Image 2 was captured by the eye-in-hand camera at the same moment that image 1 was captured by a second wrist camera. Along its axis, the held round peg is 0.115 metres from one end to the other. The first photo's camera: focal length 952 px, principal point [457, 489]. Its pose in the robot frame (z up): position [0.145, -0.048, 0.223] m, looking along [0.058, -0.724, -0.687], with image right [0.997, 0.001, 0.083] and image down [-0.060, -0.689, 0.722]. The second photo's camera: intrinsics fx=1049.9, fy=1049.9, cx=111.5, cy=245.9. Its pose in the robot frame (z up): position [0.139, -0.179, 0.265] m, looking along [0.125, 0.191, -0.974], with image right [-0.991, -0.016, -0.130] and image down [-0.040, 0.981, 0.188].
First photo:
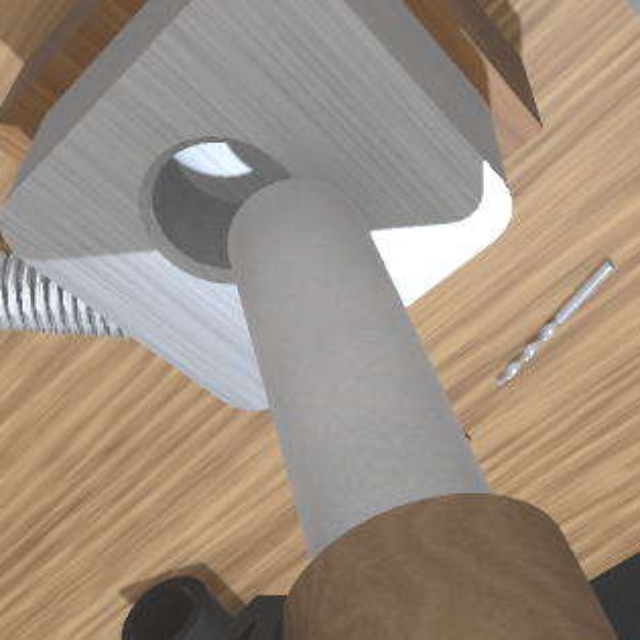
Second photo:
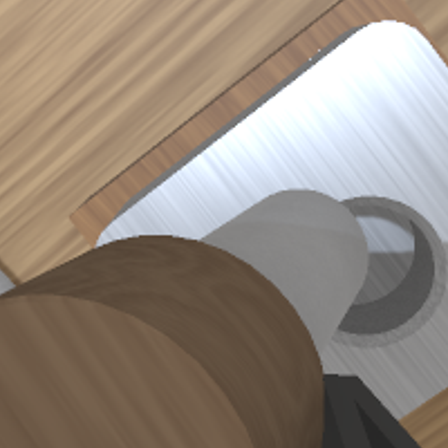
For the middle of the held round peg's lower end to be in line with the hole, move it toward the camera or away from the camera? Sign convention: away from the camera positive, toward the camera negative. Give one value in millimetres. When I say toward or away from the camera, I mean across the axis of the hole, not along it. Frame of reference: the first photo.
-0.6

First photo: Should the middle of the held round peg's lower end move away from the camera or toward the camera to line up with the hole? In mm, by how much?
toward, 0.6 mm

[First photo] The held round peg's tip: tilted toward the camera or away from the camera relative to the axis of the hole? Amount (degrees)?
away, 3.3°

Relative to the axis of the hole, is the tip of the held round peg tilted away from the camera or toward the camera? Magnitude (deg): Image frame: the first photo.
away, 3.3°

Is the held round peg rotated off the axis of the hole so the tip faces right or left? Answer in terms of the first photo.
left

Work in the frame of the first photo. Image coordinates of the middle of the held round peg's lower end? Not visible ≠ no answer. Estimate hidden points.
[296, 237]

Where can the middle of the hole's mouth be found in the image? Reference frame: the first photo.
[224, 215]

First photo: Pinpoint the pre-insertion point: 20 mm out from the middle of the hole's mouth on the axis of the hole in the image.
[213, 279]

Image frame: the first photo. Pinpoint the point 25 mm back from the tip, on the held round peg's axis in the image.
[325, 317]

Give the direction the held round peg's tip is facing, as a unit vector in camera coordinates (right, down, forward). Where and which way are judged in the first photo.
[-0.30, -0.69, 0.66]

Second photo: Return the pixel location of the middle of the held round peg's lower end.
[301, 253]

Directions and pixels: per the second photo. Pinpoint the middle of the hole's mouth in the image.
[367, 273]

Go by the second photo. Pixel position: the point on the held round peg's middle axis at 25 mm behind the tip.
[274, 282]

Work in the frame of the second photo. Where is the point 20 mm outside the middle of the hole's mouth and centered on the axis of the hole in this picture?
[379, 298]

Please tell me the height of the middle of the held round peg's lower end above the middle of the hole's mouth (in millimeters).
2.4 mm

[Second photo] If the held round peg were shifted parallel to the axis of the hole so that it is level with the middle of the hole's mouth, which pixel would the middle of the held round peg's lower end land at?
[301, 251]

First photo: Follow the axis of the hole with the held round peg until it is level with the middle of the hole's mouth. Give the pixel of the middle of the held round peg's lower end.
[296, 230]

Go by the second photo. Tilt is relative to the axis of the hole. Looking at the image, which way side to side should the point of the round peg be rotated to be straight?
Left

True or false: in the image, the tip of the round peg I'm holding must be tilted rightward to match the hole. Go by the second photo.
False

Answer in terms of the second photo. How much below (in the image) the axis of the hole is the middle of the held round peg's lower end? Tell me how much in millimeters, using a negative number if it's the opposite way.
-3.9

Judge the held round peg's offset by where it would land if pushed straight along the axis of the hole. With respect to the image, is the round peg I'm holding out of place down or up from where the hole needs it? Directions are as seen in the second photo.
up
